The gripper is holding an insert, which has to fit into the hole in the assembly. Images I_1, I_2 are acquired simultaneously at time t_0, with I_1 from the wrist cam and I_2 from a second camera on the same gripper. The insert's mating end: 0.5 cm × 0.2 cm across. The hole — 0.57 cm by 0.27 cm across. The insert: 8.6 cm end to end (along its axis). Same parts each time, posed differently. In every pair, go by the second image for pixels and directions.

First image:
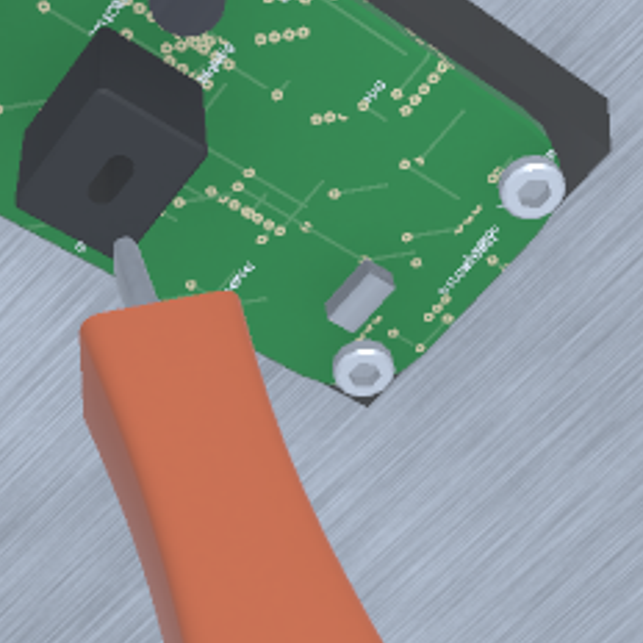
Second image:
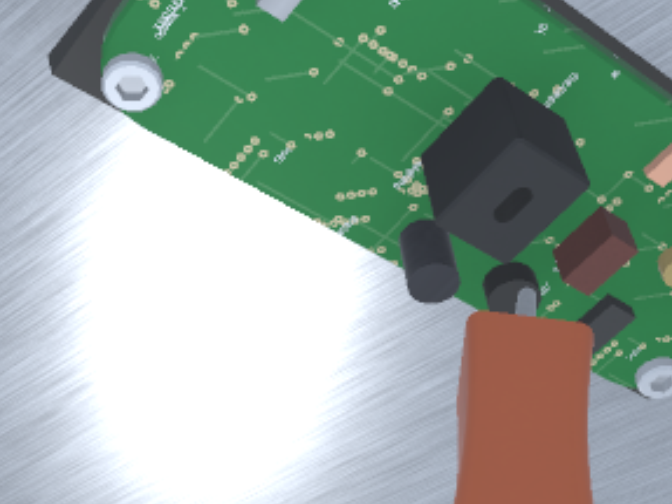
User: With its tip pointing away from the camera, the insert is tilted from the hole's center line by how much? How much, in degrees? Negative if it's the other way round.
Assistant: 14
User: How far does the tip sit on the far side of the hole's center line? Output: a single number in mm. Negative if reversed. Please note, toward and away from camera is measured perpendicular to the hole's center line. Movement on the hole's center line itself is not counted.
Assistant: 1.1
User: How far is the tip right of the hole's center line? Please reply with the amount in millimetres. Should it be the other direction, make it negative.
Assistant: -1.8
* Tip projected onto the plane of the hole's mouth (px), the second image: (499, 216)
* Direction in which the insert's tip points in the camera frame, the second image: [0.13, -0.48, 0.87]

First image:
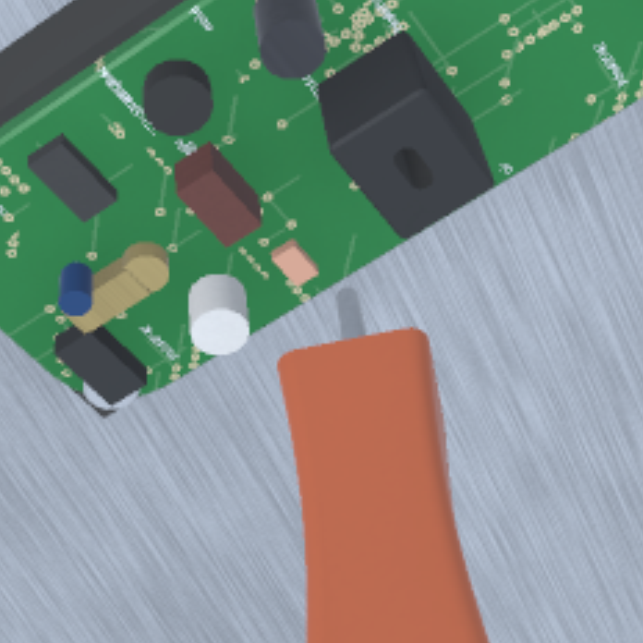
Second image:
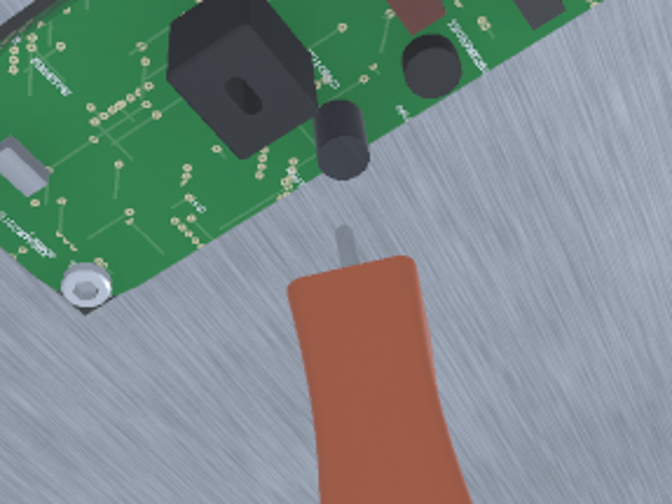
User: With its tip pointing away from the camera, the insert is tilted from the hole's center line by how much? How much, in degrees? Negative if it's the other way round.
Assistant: 0
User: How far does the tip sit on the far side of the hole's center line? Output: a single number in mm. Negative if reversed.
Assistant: 3.0
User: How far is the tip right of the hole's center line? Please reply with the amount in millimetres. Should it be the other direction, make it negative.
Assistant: 9.8
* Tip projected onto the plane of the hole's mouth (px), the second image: (328, 110)
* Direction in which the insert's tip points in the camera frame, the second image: [-0.13, -0.59, 0.80]

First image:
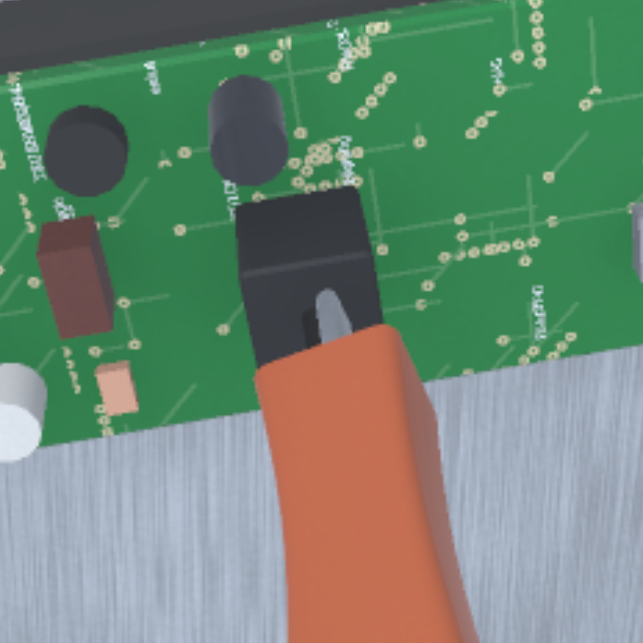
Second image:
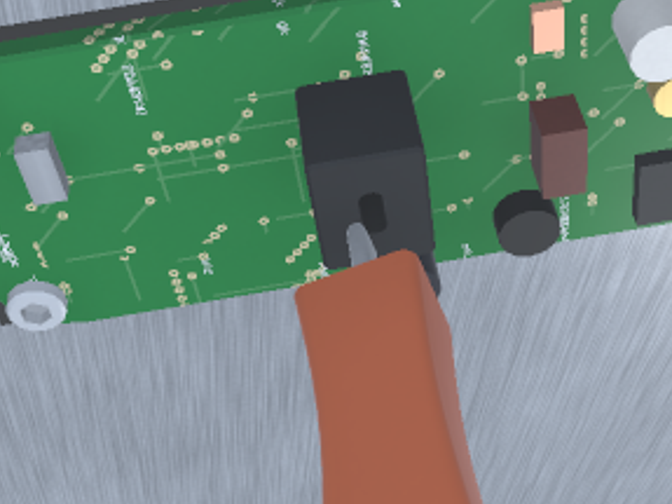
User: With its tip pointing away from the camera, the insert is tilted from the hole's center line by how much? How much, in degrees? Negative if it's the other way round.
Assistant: 7
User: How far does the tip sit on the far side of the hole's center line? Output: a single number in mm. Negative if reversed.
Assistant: 2.8
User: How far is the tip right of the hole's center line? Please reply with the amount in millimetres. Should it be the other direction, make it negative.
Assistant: -1.7
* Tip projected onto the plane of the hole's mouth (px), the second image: (360, 235)
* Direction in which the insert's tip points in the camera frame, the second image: [-0.11, -0.59, 0.80]

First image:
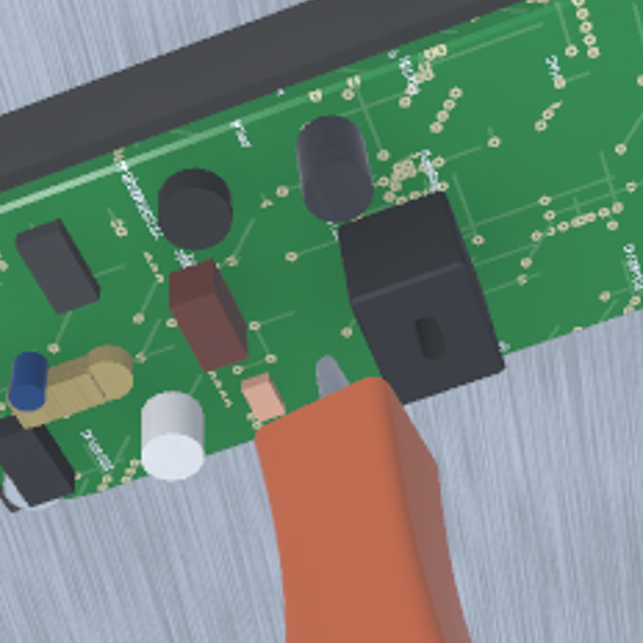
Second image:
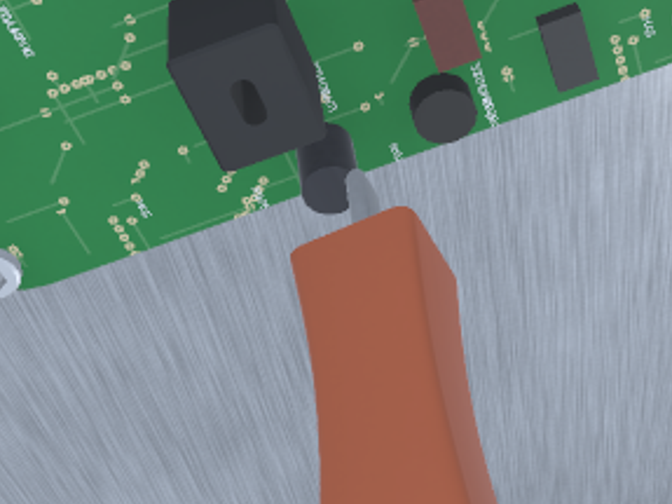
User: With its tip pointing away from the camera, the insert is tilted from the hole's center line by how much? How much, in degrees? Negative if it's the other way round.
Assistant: -5
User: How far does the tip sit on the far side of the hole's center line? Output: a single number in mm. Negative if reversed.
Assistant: 5.1
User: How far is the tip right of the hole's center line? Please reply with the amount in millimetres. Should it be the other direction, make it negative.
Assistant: 10.1
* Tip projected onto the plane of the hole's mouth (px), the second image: (351, 131)
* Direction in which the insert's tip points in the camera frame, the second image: [-0.11, -0.68, 0.73]
